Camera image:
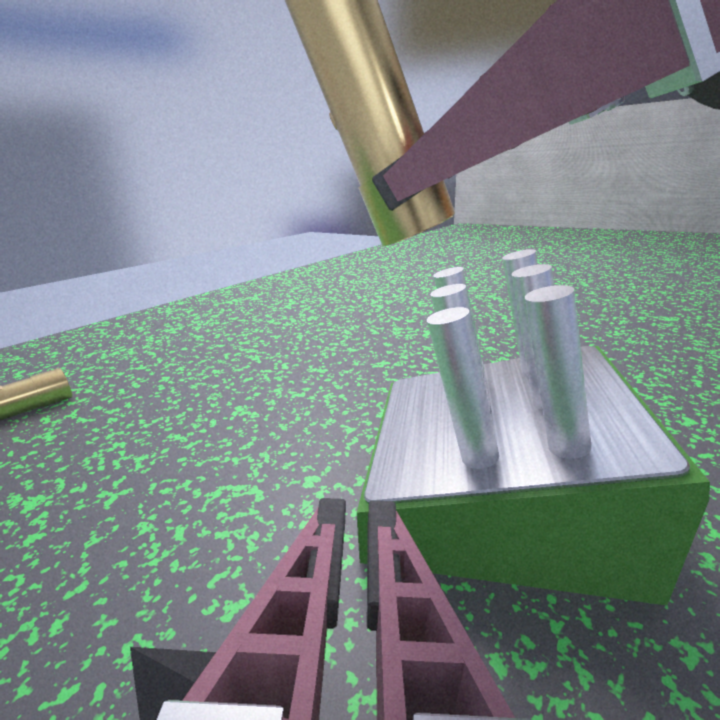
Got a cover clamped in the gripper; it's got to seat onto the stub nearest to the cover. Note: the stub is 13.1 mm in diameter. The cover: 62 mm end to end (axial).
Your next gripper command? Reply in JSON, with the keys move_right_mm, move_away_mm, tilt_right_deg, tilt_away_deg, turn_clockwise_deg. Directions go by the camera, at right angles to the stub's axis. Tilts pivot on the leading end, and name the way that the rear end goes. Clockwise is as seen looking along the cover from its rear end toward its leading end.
{"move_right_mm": 2.7, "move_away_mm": 4.5, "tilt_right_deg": 7, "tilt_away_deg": -2, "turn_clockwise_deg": 0}
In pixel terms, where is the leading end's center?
x=418, y=230
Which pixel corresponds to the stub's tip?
x=447, y=315
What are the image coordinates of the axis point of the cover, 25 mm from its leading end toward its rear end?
x=383, y=138
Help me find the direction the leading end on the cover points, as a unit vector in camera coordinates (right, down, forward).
[0.41, 0.86, 0.30]
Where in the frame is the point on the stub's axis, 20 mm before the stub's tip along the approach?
x=433, y=252
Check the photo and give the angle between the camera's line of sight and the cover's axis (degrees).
86
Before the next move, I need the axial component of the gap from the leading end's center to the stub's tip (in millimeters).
28
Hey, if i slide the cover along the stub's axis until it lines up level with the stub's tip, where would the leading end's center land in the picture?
x=440, y=322
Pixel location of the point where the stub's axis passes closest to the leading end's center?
x=427, y=225
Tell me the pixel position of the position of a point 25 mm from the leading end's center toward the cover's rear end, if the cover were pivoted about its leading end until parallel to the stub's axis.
x=394, y=132
